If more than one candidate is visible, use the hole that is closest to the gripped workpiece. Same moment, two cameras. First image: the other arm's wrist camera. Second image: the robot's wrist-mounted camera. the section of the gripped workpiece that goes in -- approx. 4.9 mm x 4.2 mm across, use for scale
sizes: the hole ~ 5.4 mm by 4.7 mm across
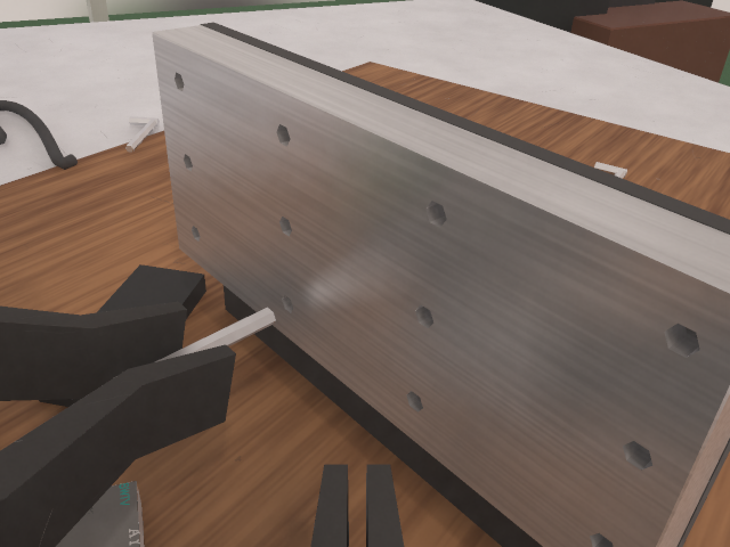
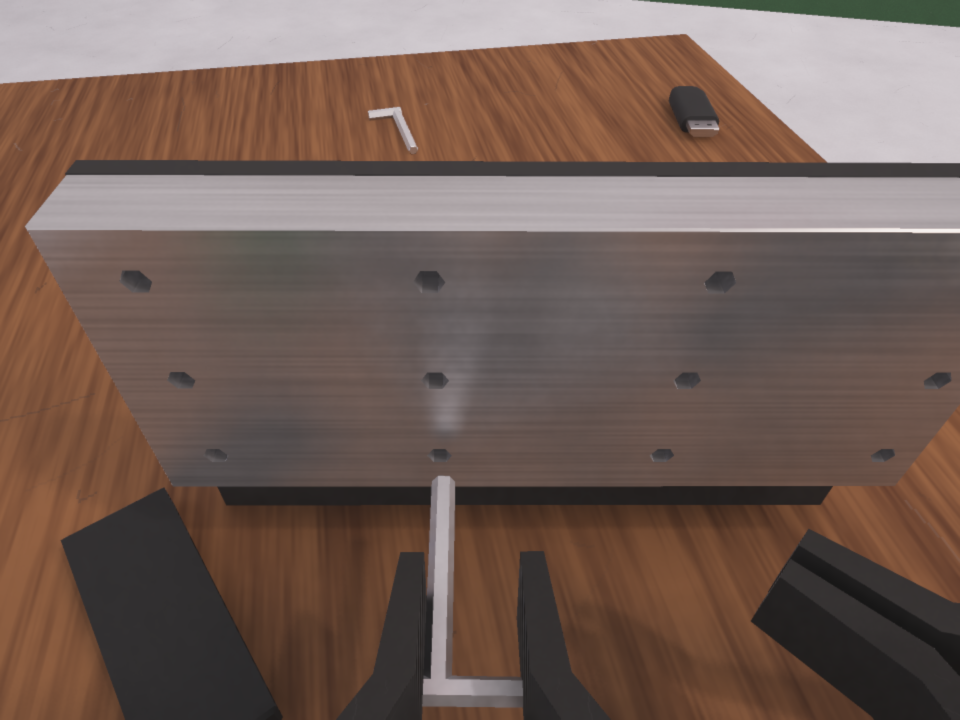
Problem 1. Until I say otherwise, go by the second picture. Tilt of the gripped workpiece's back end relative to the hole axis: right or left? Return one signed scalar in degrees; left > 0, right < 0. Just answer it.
0
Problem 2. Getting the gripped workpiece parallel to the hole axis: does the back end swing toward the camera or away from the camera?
toward
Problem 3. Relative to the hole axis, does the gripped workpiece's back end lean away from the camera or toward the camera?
away
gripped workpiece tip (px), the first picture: (271, 315)
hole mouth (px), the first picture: (287, 303)
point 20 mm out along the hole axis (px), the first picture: (223, 332)
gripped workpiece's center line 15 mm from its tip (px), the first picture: (222, 339)
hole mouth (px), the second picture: (439, 455)
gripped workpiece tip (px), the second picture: (443, 480)
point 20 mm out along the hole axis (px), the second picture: (435, 539)
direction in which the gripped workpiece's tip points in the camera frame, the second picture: [-0.01, -0.74, 0.67]
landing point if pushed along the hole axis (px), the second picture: (444, 456)
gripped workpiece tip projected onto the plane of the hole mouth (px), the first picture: (289, 306)
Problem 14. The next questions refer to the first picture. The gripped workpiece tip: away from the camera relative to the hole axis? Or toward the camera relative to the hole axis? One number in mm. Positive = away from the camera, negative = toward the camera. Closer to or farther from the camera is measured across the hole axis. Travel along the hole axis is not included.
-0.5
